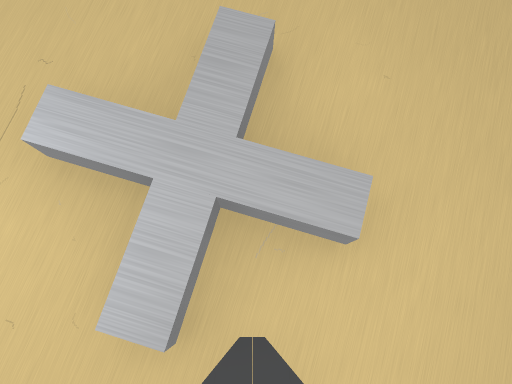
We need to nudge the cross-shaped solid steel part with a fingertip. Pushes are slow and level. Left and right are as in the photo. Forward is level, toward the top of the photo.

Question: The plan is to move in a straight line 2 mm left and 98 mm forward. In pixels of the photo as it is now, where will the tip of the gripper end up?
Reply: [247, 106]

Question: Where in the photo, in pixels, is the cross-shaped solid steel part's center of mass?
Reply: [199, 165]

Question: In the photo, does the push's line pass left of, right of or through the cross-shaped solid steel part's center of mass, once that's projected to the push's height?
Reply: Right of it

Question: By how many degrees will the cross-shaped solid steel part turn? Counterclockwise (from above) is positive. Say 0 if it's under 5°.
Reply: 35

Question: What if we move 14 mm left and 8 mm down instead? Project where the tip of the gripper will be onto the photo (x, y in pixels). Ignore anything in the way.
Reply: [216, 348]

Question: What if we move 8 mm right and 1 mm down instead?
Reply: [273, 352]
